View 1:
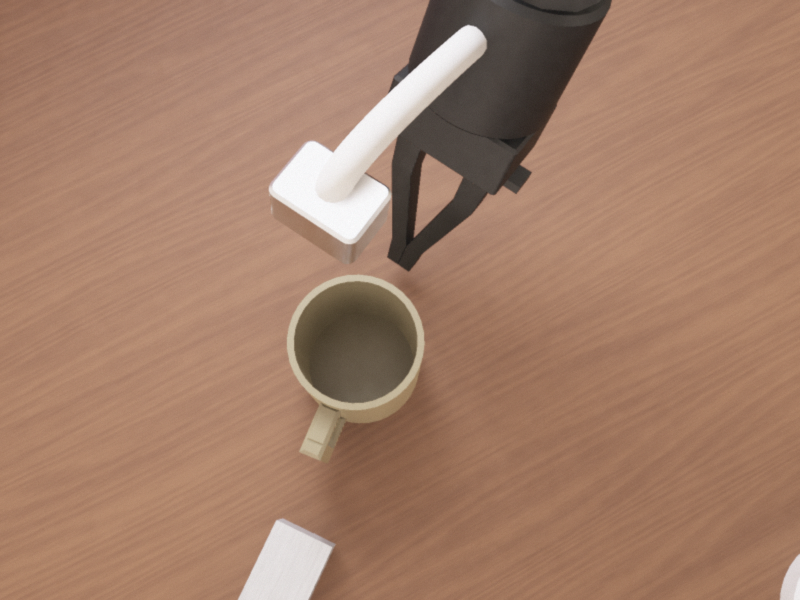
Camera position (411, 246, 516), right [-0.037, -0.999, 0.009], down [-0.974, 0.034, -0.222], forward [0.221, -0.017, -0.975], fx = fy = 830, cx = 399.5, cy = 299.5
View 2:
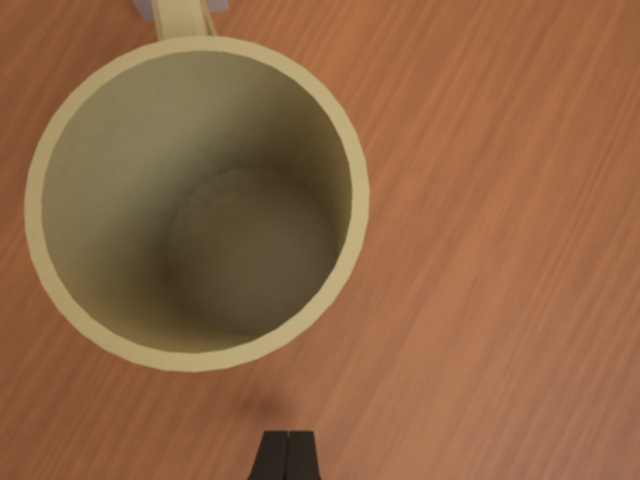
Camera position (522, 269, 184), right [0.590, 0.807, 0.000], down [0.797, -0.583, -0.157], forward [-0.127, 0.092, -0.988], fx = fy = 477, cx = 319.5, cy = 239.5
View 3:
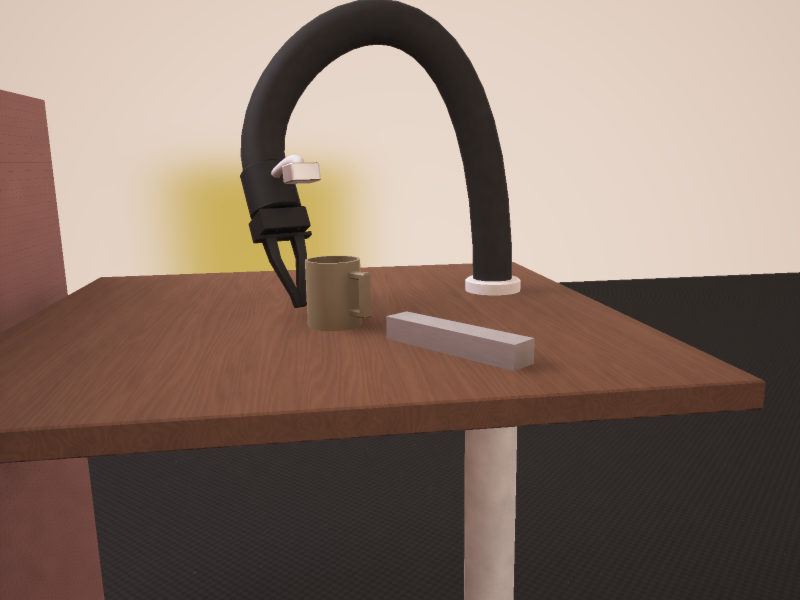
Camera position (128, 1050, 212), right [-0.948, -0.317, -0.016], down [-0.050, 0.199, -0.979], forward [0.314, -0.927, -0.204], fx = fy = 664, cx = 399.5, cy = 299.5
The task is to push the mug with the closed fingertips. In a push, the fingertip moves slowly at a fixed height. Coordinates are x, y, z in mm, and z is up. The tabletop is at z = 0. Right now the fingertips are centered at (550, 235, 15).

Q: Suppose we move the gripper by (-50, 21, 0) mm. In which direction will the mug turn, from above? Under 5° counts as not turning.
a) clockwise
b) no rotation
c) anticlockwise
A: b

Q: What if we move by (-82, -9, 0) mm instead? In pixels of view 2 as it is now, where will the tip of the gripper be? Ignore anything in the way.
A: (134, 263)
